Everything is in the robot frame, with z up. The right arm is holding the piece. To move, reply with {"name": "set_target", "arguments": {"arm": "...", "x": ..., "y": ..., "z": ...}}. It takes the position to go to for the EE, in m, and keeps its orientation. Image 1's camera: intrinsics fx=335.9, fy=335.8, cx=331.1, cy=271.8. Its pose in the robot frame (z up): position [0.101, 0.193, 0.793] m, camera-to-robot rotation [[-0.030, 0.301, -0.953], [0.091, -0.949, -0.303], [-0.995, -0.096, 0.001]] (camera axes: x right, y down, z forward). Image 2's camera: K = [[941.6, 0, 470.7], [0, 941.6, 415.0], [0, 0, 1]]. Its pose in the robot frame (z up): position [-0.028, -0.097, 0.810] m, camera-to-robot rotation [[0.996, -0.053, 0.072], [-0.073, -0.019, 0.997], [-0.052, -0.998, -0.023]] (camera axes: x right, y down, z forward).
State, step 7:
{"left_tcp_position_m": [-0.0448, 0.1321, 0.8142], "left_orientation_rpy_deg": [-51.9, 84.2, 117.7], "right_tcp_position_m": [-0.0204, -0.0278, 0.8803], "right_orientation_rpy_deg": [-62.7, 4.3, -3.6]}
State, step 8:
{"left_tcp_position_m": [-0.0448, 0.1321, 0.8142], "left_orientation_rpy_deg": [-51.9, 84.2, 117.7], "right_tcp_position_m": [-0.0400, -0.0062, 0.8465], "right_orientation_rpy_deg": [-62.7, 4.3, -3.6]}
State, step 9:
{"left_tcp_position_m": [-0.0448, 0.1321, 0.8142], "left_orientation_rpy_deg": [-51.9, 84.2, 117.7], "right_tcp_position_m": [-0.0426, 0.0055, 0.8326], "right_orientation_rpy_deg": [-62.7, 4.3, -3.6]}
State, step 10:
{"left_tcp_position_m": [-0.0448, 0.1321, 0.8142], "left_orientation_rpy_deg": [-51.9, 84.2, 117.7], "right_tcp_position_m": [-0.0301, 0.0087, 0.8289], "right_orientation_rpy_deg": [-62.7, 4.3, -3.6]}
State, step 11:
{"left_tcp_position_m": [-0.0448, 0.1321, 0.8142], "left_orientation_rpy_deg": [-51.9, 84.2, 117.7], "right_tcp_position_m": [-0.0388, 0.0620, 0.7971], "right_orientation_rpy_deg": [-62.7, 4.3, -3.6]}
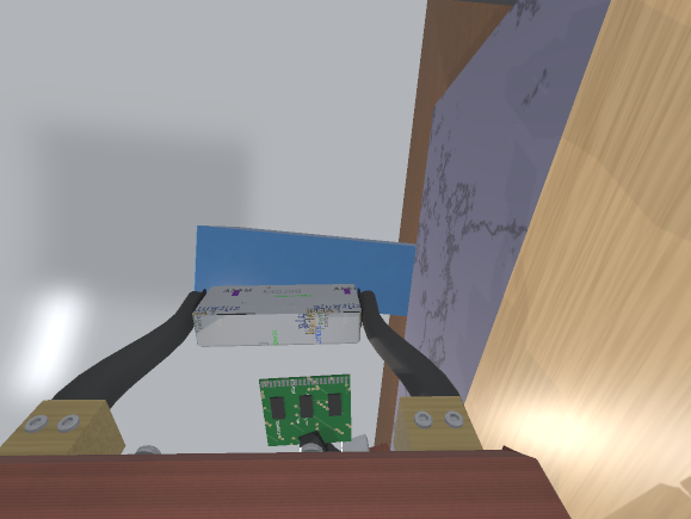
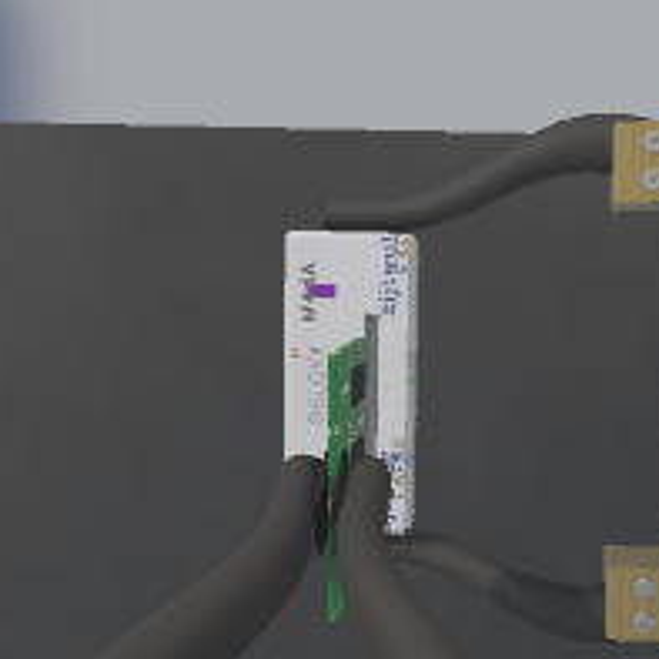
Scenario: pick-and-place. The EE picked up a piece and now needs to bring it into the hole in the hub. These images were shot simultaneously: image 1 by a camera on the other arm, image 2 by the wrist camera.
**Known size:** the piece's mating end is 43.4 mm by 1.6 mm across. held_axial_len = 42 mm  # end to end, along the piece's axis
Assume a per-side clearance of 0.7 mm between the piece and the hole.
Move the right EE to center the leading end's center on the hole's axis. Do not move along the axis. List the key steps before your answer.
Now at [-0.0388, 0.0620, 0.7971]
Move by [0.0001, -0.0003, 0.0038]
x: -0.0388 + 0.0001 = -0.0387
y: 0.0620 - 0.0003 = 0.0617
z: 0.7971 + 0.0038 = 0.8009
=> {"name": "set_target", "arguments": {"arm": "right", "x": -0.0387, "y": 0.0617, "z": 0.8009}}

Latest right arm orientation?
[-62.7, 4.3, -3.6]
